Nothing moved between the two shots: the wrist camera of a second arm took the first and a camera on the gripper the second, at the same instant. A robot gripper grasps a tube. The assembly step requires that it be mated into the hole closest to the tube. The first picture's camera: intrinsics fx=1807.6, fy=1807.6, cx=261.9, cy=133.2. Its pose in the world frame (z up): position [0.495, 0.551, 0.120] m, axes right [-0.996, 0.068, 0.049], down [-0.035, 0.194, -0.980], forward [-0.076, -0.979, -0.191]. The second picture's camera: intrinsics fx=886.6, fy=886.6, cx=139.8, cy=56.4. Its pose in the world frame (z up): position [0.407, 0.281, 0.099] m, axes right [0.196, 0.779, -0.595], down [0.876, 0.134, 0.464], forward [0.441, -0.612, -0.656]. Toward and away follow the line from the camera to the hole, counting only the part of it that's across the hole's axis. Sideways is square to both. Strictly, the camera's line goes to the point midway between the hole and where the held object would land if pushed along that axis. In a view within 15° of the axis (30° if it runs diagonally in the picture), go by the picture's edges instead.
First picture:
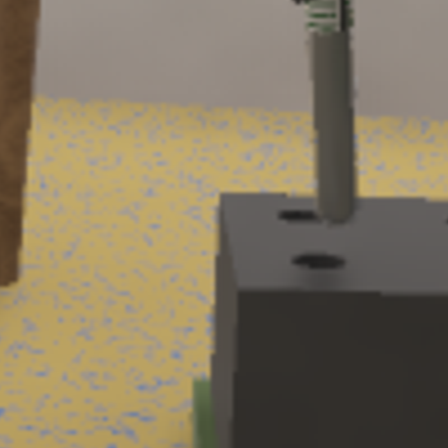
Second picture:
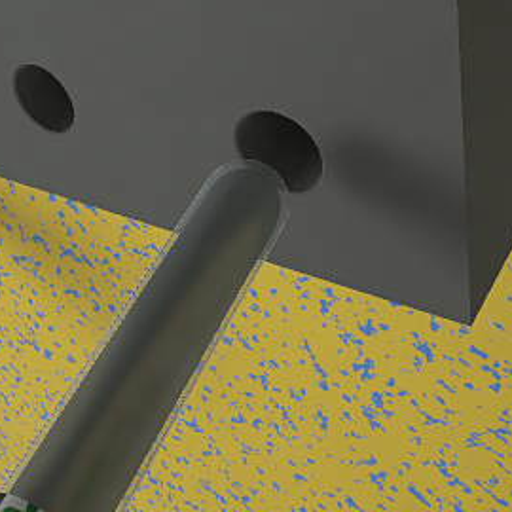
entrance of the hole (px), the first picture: (319, 261)
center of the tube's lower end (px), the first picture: (338, 227)
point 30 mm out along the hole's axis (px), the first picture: (328, 97)
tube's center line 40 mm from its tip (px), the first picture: (329, 8)
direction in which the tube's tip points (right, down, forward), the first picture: [0.05, 0.96, 0.29]
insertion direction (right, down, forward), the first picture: [-0.05, 0.98, 0.19]
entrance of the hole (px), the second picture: (277, 154)
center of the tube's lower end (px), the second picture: (262, 174)
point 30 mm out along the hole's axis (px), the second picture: (94, 353)
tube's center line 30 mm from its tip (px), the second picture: (95, 446)
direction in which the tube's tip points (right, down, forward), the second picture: [0.49, -0.57, 0.66]
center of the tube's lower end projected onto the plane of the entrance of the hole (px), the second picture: (297, 136)
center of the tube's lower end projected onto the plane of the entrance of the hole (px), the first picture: (336, 265)

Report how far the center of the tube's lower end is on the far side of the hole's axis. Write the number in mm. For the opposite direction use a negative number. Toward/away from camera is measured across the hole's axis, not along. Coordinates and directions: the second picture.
-3.9

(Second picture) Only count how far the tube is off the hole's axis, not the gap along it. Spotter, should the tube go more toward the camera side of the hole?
No

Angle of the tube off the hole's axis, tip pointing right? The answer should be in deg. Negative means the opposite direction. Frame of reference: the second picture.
-8

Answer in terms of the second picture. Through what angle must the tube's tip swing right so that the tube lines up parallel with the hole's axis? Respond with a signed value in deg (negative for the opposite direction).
8

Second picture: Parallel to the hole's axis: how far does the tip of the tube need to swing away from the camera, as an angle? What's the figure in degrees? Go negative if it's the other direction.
1

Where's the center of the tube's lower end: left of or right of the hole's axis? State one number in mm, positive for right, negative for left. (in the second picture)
0.3

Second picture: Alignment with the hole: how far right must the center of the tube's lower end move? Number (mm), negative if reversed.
-0.3
